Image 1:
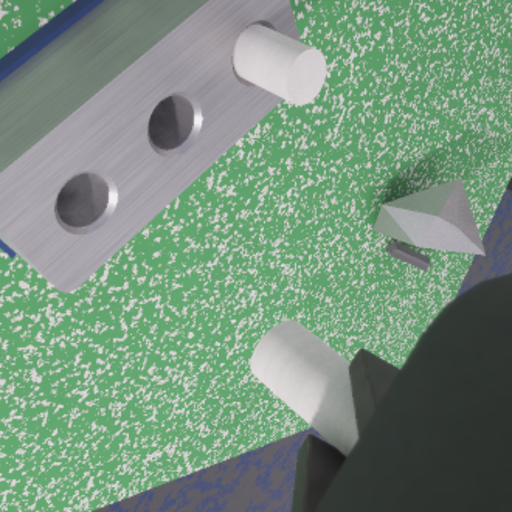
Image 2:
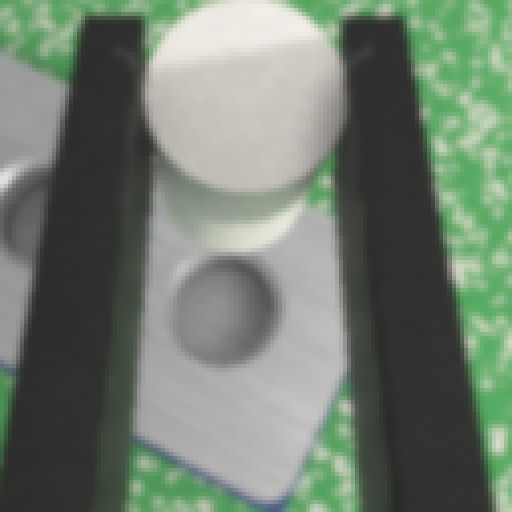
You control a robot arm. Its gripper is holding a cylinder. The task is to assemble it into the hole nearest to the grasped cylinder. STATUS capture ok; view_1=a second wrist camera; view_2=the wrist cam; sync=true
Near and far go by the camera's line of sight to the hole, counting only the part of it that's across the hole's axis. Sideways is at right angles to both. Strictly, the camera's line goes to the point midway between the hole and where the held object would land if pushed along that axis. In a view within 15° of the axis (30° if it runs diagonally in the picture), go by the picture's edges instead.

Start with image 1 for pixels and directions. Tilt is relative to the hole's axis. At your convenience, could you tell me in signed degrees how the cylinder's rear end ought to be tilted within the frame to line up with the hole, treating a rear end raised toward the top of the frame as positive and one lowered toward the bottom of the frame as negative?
+2°
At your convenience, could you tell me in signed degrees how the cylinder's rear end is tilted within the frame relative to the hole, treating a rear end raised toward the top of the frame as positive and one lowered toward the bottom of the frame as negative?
-2°
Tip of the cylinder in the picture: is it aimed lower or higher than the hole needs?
higher
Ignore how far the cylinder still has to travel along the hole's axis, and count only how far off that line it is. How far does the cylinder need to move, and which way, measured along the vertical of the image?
0.8 mm toward the top
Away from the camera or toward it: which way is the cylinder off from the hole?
away
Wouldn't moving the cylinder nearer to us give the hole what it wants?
Yes
